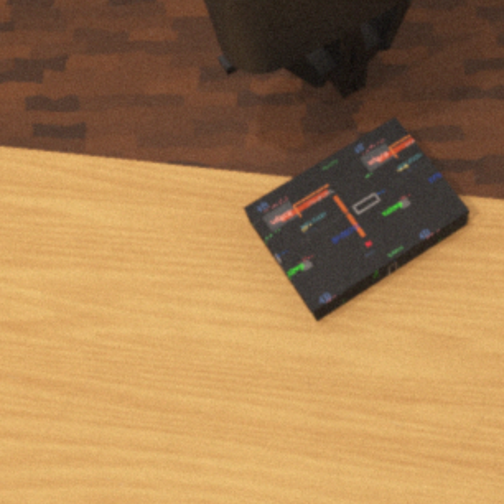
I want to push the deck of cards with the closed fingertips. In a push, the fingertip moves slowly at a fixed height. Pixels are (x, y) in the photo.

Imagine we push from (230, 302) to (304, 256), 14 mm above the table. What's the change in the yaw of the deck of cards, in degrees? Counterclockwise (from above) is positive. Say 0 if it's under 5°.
0
